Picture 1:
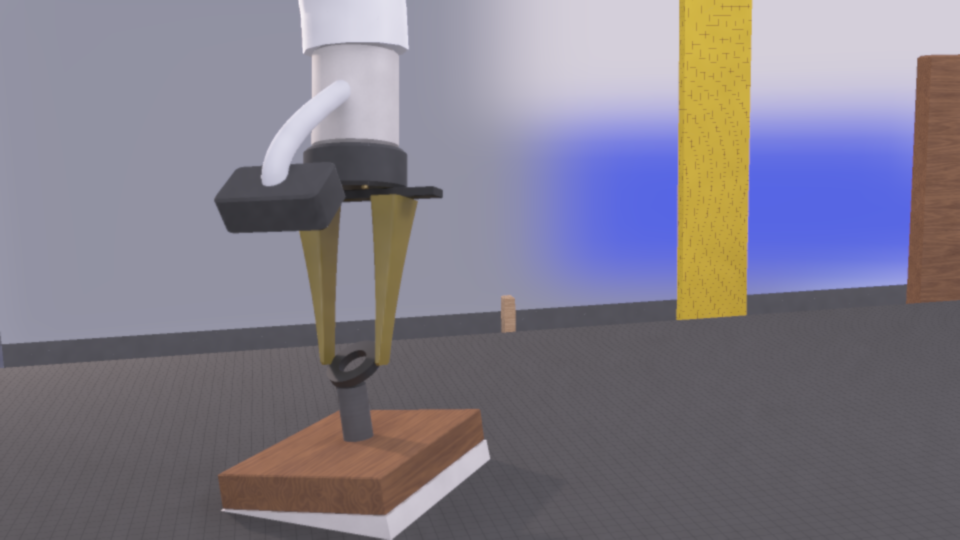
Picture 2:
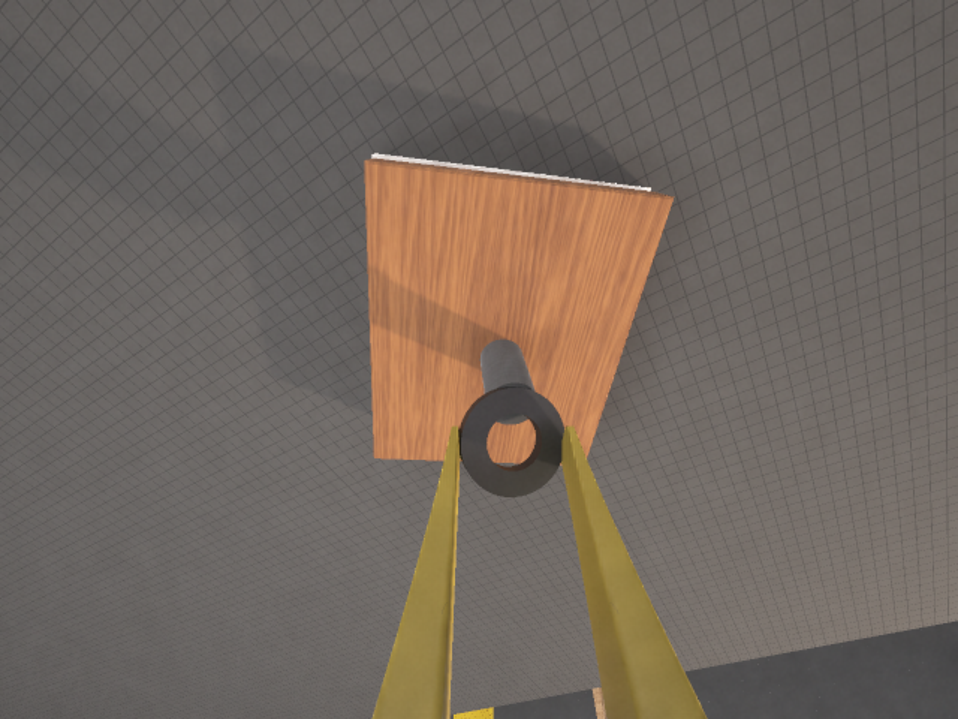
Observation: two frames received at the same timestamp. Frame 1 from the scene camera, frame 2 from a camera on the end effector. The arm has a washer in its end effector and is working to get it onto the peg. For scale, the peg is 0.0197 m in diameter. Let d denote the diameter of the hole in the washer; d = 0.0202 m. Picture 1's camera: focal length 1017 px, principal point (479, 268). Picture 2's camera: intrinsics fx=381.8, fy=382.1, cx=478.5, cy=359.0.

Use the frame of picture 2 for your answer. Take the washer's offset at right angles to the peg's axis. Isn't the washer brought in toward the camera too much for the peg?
No

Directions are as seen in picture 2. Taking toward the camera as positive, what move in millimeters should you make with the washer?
7.6 mm

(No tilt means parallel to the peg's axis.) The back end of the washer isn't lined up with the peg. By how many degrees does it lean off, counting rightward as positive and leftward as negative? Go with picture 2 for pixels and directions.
+15°

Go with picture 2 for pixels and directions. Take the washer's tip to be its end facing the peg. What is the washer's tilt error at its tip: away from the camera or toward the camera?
The tip is off by 27° away from the camera.
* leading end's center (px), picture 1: (356, 367)
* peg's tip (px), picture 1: (351, 385)
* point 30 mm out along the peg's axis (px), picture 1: (344, 340)
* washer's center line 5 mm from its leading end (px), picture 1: (353, 361)
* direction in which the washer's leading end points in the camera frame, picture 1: [0.41, 0.76, 0.50]
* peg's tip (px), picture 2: (512, 404)
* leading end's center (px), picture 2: (509, 438)
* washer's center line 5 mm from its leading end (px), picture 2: (513, 441)
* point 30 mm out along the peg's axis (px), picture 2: (526, 462)
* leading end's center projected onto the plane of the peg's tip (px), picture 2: (506, 421)
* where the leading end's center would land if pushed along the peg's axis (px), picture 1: (359, 381)
